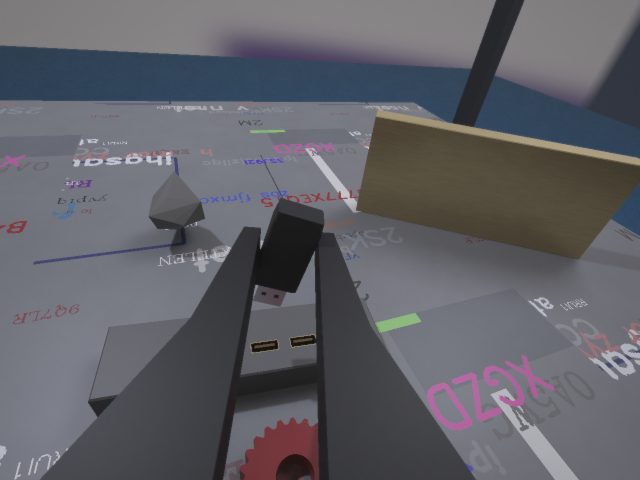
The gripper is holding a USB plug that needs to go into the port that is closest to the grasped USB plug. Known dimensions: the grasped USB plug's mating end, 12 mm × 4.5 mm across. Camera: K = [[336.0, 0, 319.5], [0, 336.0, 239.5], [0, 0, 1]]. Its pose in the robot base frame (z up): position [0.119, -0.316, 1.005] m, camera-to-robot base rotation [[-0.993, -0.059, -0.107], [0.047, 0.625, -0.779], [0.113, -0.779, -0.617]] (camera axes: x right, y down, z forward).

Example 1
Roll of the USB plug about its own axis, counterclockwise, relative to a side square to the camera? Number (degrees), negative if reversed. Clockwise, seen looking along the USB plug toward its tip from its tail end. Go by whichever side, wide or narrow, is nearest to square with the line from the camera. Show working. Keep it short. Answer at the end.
Across its tip, its midline runs from [253, 297] to [280, 303]
Square to the camera, that would run from [253, 295] to [280, 305]
So it's rolled about 11° counterclockwise
=> 11
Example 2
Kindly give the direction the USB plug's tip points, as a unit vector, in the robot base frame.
[0.24, 0.04, -0.97]
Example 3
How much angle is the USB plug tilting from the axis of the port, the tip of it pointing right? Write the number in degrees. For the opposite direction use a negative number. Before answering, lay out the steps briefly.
Tip at [266, 300]
30 mm back along its center line: [287, 246]
If it were straight, that would be at [268, 245]
The difference has a component of 19.9 px right
At about 2.71 px/mm, that's 19.9 / 2.71 = 7.3 mm
Its tail end leans asin(7.3 / 30) = 14° that way, so its tip points left
=> -14
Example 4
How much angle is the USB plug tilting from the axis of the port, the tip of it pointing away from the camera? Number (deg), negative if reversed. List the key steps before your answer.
Tip at [266, 300]
30 mm back along its center line: [287, 246]
If it were straight, that would be at [268, 245]
The difference has a component of 1.2 px farther from the camera
At about 1.73 px/mm, that's 1.2 / 1.73 = 0.7 mm
Its tail end leans asin(0.7 / 30) = 1° that way, so its tip points closer to the camera
=> -1
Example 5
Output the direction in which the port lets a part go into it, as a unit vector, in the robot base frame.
[0.00, 0.00, -1.00]
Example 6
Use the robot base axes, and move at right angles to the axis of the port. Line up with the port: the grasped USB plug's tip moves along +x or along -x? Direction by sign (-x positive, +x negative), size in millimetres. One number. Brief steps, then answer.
Move right ≈ -0.5 mm, along [-1.00, -0.06, 0.00]
Move farther from the camera ≈ -2.0 mm, along [0.06, -1.00, 0.00]
x: -0.5 × -1.0 + -2.0 × 0.06 = 0.4 mm
=> -0.4
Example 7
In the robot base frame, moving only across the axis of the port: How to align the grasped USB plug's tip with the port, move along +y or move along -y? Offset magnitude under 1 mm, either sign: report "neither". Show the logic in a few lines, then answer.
Move right ≈ -0.5 mm, along [-1.00, -0.06, 0.00]
Move farther from the camera ≈ -2.0 mm, along [0.06, -1.00, 0.00]
y: -0.5 × -0.06 + -2.0 × -1.0 = 2.0 mm
=> +y
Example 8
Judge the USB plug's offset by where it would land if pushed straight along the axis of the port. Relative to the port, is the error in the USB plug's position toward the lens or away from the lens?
Away from the lens
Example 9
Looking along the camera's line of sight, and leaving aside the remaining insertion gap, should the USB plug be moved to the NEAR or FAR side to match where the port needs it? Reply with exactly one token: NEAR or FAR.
NEAR
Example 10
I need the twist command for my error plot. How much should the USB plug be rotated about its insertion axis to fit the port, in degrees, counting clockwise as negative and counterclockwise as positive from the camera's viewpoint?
12°
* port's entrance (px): [264, 346]
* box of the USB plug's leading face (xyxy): [252, 293, 280, 307]
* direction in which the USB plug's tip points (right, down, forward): [-0.35, 0.76, 0.54]
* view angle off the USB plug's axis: 44°
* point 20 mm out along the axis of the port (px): [265, 319]
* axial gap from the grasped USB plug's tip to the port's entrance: 30.5 mm
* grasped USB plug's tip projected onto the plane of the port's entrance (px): [265, 342]
